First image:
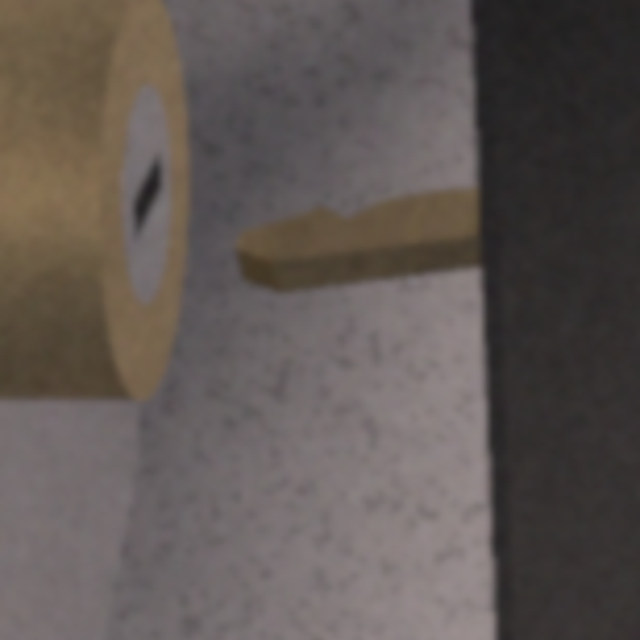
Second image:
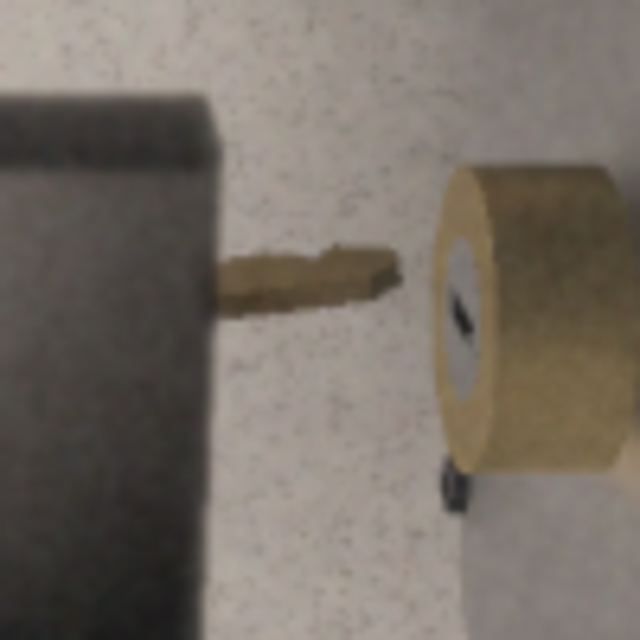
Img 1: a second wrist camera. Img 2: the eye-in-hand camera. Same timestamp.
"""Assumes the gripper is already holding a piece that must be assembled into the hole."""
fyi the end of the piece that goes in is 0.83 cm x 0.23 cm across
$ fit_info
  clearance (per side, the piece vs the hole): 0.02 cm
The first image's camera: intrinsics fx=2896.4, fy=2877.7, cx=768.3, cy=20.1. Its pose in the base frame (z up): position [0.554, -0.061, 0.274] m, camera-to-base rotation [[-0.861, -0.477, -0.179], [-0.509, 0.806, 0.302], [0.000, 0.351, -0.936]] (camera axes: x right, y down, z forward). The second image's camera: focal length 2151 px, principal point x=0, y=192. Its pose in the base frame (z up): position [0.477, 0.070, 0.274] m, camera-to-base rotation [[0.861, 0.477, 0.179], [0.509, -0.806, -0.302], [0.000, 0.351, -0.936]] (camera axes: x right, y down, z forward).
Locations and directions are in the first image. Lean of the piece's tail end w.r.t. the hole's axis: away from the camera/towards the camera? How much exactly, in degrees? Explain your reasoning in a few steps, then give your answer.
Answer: If it were straight, the piece would be seen about 80° from end-on
It's seen about 77° from end-on
Its tail end leans 80 - 77 = 3° towards the camera, so its tip points away from the camera
Final answer: towards, 3°

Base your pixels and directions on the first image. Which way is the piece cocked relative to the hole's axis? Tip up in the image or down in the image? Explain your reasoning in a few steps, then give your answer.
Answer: Tip at x=241, y=256
10 mm back along its center line: x=392, y=236
If it were straight, that would be at x=394, y=256
The difference has a component of 19.6 px up in the image
At about 15.32 px/mm, that's 19.6 / 15.32 = 1.3 mm
Its tail end leans asin(1.3 / 10) = 7° that way, so its tip points down in the image
Final answer: down

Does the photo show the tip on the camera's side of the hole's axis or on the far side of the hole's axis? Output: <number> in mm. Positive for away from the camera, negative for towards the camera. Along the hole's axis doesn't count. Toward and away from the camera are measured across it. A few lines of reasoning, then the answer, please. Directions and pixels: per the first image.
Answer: The first image: tip at x=241, y=256, hole at x=147, y=194
The second image: tip at x=398, y=266, hole at x=461, y=318
Let g be the gap along the axis, d the offset away from the first image's camera, and s the offset downward in the first image
s ≈ 4.0 mm
In the first image it looks 6.1 mm out along the axis: 0.98 g + 0.21 d = 6.1
In the second image it looks -4.5 mm across the axis (down is positive): -0.75 d - 0.66 s = -4.5
Solving: g = 5.7 mm, d = 2.5 mm
Final answer: 2.5

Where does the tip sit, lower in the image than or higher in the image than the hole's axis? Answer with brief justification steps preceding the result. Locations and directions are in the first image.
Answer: Tip at x=241, y=256, hole at x=147, y=194
Gap along the axis ≈ 5.7 mm
Pushed straight in, it lands at x=154, y=256
Its miss has a component of 62.1 px down in the image
Scale that way ≈ 15.38 px/mm
Offset = 62.1 / 15.38 = 4.0 mm
Final answer: lower
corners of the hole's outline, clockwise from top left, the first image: x=158, y=148, x=161, y=186, x=135, y=240, x=131, y=202
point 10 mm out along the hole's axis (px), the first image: x=302, y=194
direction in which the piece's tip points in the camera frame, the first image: [-0.99, 0.13, 0.05]
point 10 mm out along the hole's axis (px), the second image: x=346, y=318
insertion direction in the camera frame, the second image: [1.00, 0.00, 0.00]
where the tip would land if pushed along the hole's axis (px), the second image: x=464, y=266
